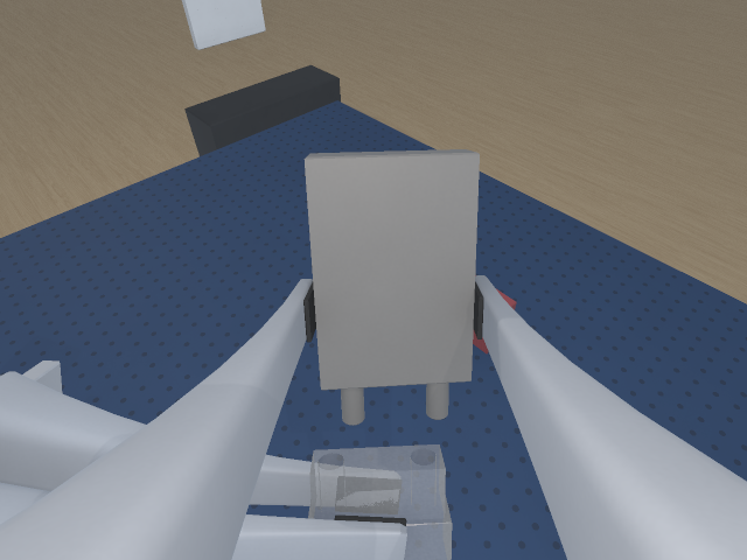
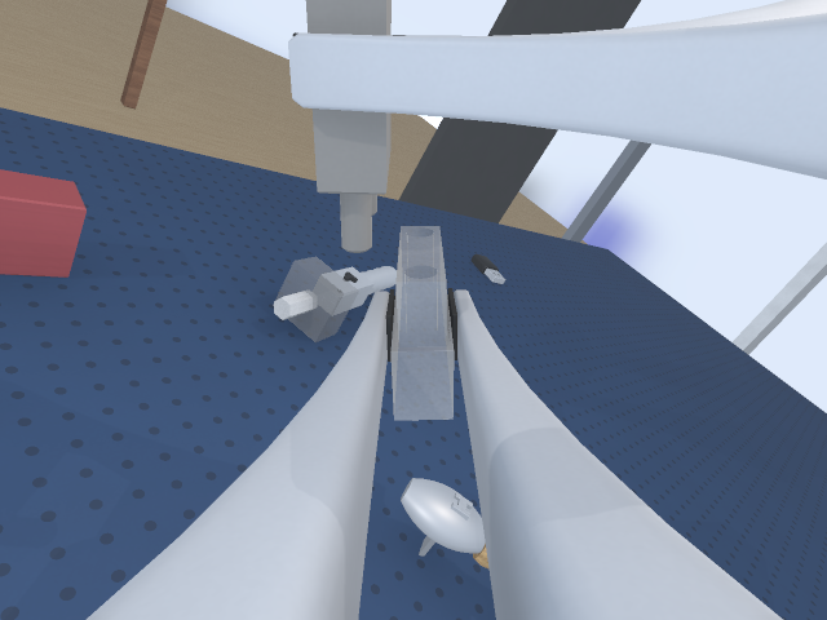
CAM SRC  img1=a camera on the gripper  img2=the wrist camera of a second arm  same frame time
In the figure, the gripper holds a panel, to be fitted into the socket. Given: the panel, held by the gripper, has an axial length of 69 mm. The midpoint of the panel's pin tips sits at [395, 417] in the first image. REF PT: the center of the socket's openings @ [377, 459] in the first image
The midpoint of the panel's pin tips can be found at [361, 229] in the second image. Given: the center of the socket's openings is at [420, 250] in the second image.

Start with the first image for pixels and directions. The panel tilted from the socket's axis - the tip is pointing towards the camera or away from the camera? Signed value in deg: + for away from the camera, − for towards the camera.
2.6

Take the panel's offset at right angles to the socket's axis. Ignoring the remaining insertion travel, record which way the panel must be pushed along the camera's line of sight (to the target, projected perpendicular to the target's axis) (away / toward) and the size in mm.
Toward, 13 mm

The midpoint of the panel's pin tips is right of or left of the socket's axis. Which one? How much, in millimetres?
5 mm right

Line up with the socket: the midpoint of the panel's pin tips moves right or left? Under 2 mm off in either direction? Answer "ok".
Left

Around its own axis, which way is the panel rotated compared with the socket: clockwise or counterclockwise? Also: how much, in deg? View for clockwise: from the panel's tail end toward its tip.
1.4° counterclockwise

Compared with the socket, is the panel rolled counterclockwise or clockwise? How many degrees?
1.4° counterclockwise

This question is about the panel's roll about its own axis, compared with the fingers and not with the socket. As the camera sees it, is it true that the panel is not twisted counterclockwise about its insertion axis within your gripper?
No

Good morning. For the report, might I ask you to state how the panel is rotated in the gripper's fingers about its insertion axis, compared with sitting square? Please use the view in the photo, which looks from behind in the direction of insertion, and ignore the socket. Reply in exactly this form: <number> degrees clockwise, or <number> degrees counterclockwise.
4.6 degrees counterclockwise
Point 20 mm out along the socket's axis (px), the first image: [375, 385]
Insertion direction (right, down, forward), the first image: [0.02, 0.97, 0.25]
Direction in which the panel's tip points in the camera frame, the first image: [0.02, 0.95, 0.30]
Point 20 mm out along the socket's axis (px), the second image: [418, 154]
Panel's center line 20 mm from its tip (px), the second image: [359, 135]
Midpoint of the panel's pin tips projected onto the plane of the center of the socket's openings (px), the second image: [362, 242]
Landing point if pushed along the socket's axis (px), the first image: [395, 427]

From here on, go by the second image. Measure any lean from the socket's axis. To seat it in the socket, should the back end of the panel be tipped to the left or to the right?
left

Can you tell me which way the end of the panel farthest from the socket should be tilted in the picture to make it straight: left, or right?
Left
